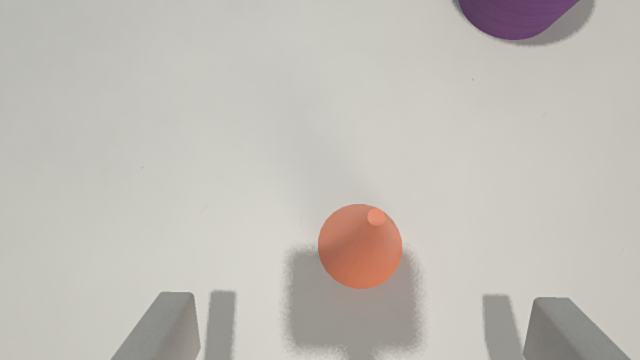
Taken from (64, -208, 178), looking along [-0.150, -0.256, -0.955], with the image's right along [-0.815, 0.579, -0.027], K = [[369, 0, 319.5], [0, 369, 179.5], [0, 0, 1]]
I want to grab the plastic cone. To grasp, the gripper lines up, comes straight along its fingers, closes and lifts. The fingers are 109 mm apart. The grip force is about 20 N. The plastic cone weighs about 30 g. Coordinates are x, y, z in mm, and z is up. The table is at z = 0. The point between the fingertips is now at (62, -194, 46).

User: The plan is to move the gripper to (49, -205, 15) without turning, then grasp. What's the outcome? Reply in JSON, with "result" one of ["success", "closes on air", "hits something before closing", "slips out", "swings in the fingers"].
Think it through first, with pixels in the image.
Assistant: Open fingertips: (236, 277) and (492, 280)
Their height above the table: 15 mm
Way in: clear.
The fingers overlap it by 10 mm from their tips.
They meet a corner or a slope.
That's too steep for friction to hold.
Answer: {"result": "slips out"}

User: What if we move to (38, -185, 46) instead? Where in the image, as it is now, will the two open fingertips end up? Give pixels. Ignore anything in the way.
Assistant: (273, 302) and (600, 307)

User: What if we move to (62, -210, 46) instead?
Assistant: (175, 281) and (492, 286)

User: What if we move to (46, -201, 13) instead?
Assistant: (247, 279) and (501, 282)

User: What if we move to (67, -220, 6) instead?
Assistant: (191, 273) and (431, 276)

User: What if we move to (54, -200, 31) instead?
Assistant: (221, 292) and (510, 296)

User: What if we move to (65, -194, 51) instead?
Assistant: (184, 328) and (527, 334)
